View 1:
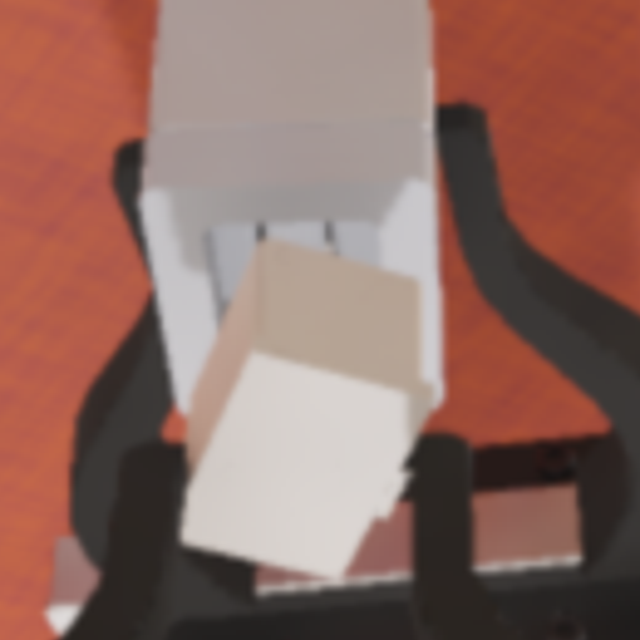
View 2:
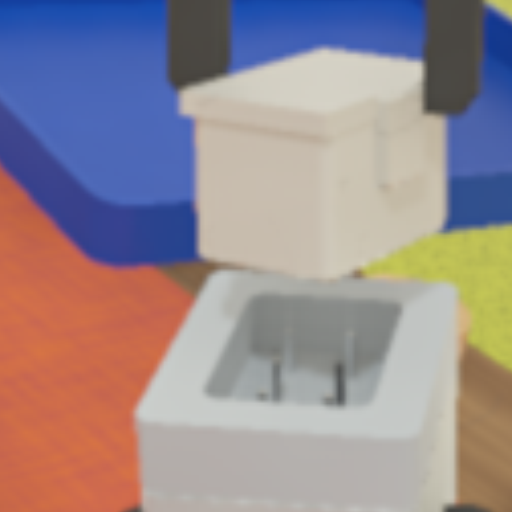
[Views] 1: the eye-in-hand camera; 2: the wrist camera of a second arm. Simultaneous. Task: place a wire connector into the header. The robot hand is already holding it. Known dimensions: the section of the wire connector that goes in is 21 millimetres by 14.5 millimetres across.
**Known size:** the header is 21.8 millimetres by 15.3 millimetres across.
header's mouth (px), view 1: (299,306)
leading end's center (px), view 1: (304,342)
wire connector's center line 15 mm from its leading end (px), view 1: (297,471)
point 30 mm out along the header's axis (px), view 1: (290,588)
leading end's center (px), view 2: (325,241)
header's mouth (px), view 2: (307,347)
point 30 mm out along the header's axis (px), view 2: (298,28)
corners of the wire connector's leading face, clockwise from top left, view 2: (192,257), (321,204), (449,226), (328,285)
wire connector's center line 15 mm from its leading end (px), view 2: (324,79)
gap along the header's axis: 8.4 mm
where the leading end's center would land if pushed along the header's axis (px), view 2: (327,324)
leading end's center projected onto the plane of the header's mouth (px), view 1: (306,268)
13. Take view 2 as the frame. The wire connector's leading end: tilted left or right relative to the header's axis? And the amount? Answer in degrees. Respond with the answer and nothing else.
left, 1°
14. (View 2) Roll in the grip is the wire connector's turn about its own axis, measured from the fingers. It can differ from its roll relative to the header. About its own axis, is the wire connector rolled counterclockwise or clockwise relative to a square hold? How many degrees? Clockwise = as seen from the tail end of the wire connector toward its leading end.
clockwise, 23°
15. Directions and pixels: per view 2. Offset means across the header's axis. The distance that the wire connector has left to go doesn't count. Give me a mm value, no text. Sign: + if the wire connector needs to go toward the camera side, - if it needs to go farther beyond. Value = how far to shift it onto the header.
4.7
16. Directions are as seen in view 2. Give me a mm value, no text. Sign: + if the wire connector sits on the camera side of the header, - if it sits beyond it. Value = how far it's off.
-4.7
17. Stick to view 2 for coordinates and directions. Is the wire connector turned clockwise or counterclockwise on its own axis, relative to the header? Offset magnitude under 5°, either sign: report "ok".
clockwise
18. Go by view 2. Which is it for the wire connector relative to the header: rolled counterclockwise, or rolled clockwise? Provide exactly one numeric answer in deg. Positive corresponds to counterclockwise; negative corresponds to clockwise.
-23
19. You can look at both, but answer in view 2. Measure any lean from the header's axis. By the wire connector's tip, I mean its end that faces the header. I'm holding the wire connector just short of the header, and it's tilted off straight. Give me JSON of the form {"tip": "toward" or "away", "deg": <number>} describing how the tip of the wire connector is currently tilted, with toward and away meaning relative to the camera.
{"tip": "toward", "deg": 7}
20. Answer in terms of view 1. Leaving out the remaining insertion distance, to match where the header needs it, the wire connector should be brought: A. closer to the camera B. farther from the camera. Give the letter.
B
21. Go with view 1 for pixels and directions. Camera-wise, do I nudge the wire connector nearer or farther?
farther
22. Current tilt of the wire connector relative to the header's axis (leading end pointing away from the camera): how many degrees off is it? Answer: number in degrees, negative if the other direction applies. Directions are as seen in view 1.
7
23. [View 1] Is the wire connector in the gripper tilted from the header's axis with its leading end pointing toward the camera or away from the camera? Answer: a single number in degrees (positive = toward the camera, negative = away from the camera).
-7
